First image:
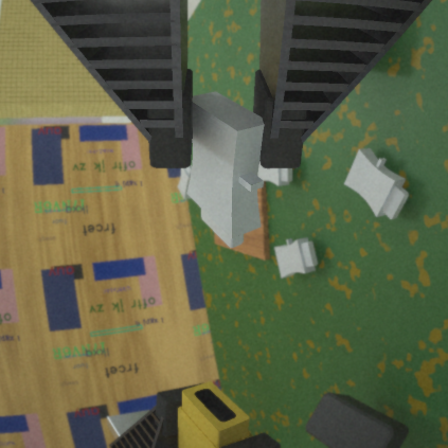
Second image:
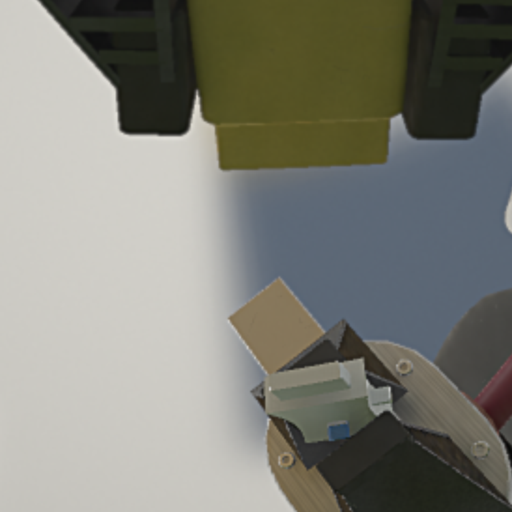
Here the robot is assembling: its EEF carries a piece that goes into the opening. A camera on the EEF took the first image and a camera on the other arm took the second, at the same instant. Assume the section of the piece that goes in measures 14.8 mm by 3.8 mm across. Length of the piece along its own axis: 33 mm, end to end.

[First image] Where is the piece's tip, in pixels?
(221,230)

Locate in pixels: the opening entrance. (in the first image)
(214,404)

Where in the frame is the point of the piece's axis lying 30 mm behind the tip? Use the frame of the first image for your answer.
(225,120)

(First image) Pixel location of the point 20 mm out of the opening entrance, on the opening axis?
(216,353)

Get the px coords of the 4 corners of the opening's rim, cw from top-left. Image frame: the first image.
(192,392), (208,387), (238,416), (221,423)

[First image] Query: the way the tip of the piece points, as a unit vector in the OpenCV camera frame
[-0.02, 0.91, 0.42]

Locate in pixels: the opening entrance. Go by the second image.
(302,141)

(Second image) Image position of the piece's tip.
(304,376)

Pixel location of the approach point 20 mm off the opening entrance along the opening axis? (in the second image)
(303,243)

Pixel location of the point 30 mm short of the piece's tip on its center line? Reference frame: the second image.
(344,416)

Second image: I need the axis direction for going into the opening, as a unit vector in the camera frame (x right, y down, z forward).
[-0.05, -0.84, -0.55]

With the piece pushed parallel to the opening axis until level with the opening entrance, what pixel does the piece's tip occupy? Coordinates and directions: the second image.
(300,142)

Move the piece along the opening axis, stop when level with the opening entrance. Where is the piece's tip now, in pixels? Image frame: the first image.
(214,404)

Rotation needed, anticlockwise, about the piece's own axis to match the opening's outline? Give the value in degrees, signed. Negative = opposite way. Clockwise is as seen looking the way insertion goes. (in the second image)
0

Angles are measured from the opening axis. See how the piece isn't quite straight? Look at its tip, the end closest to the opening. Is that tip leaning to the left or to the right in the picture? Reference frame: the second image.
Left

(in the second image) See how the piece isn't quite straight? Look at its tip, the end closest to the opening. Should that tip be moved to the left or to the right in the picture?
Right

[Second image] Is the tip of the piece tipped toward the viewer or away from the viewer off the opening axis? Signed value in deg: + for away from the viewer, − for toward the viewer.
-13

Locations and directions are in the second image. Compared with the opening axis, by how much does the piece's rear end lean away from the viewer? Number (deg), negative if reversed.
13

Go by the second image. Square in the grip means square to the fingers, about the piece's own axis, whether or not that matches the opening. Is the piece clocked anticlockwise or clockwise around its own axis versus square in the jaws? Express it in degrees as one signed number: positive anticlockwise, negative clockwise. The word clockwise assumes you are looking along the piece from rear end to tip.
31

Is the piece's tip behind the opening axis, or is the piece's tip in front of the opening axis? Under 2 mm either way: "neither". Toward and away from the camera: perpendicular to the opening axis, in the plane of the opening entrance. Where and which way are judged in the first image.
neither
